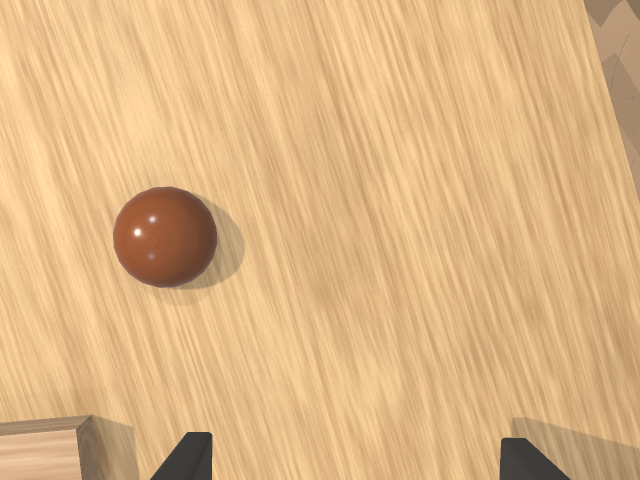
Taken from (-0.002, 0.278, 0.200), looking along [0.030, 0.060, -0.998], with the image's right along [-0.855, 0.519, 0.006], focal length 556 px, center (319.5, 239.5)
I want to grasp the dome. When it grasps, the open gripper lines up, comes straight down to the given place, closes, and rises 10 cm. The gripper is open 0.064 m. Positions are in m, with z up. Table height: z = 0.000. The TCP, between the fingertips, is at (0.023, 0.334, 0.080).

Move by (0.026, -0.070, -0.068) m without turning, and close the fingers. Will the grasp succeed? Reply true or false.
false

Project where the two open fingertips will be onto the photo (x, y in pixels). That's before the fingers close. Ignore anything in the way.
(73, 245) and (263, 249)
